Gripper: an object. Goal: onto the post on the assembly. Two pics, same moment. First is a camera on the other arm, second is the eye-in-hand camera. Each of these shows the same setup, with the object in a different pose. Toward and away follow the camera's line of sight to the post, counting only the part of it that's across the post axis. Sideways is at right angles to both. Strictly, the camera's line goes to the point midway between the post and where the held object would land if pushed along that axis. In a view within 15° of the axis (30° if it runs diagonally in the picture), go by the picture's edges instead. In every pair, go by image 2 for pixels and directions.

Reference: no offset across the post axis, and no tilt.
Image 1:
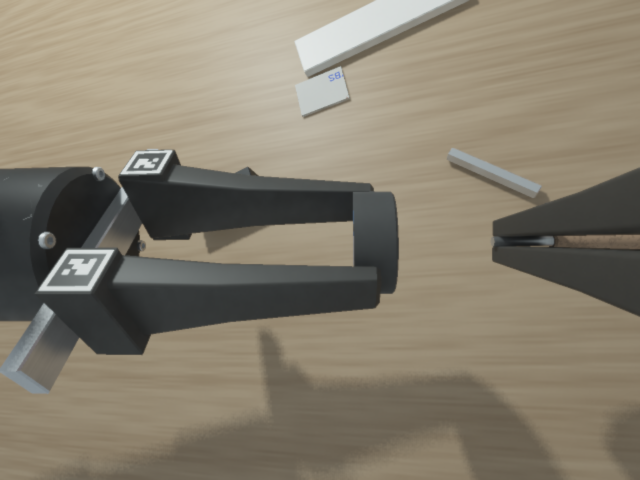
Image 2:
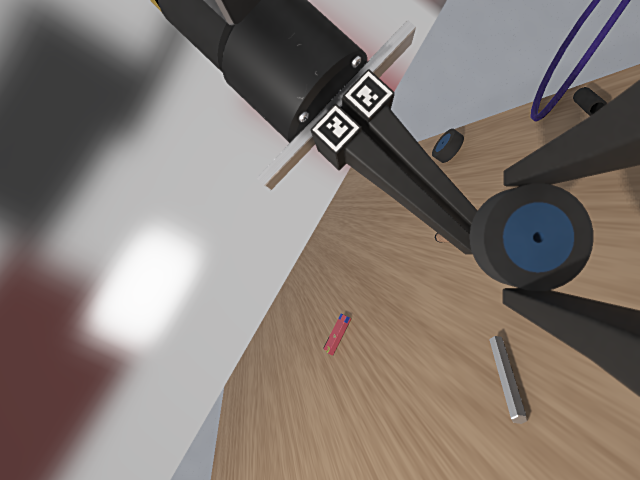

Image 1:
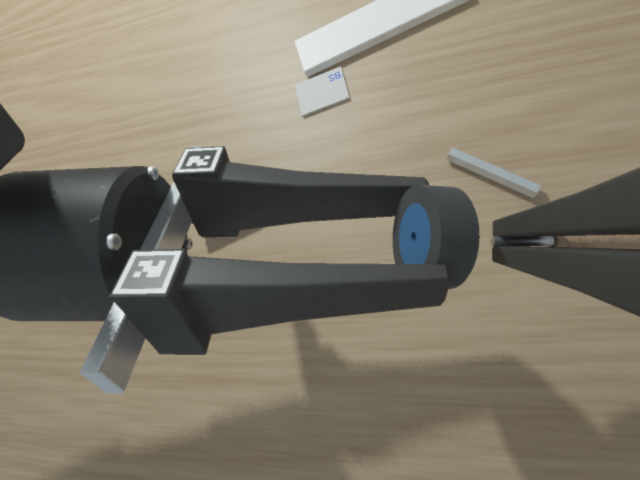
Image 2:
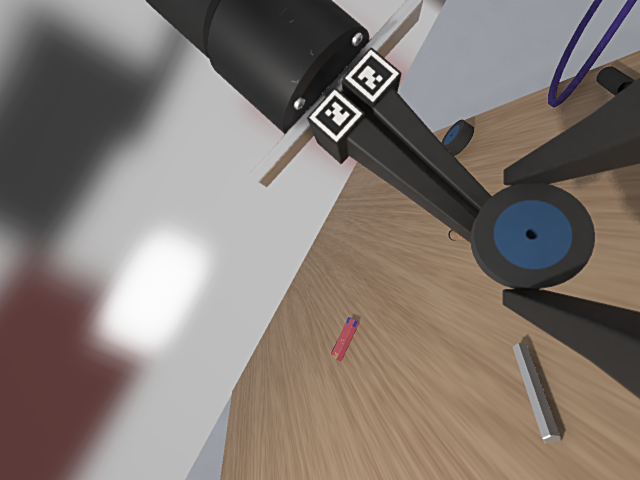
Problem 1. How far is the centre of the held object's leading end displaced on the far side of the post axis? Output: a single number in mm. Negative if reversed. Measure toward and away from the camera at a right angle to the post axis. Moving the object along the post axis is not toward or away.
0.8
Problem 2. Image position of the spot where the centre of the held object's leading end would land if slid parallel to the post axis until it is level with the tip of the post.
[505, 240]
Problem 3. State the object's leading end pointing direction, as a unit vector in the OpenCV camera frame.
[0.29, 0.17, 0.94]

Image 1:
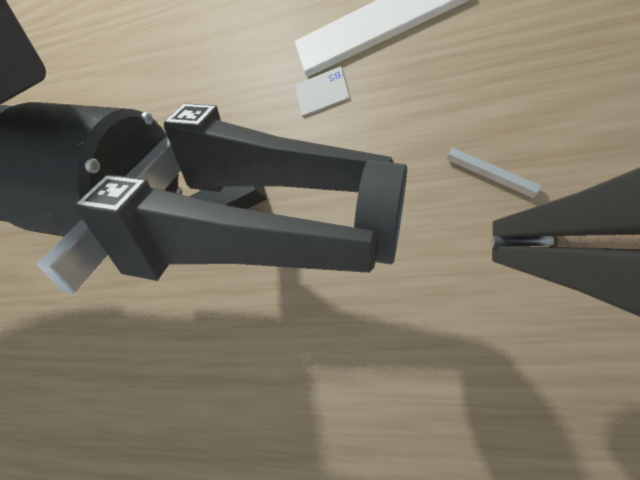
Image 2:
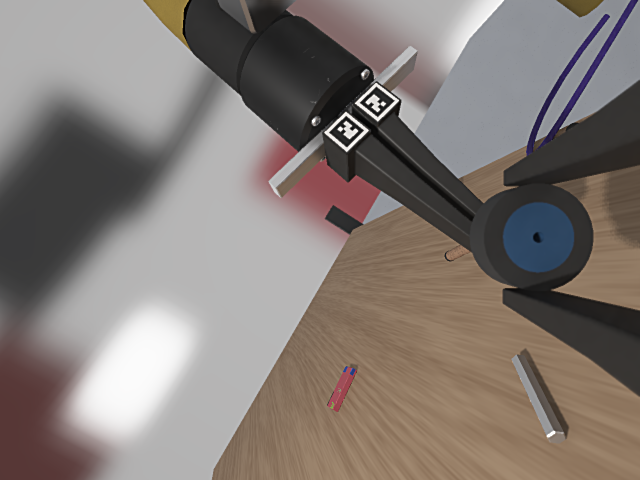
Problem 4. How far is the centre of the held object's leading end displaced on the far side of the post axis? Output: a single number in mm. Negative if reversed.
-8.3
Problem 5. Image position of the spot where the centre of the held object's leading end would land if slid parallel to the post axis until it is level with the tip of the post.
[484, 251]
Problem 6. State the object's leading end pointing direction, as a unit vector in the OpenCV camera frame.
[0.03, -0.01, 1.00]

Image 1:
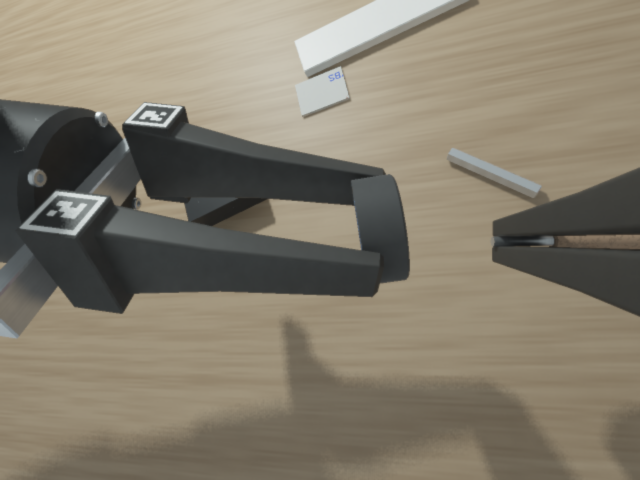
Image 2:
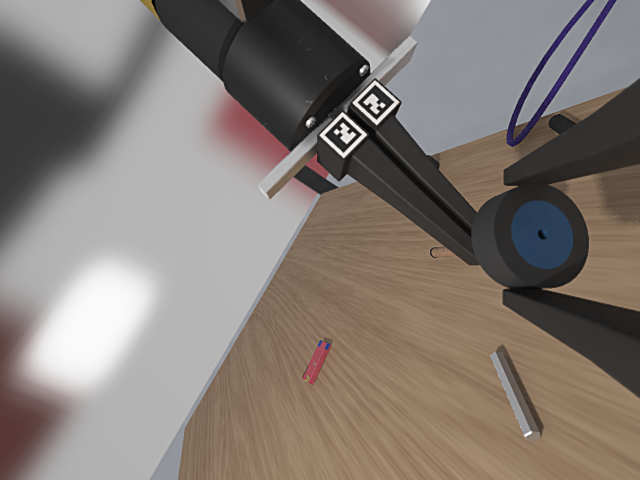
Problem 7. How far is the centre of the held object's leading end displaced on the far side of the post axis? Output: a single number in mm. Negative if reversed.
-7.5
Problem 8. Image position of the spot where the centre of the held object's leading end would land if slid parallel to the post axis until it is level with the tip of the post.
[472, 246]
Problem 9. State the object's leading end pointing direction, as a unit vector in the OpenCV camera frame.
[-0.18, 0.17, 0.97]
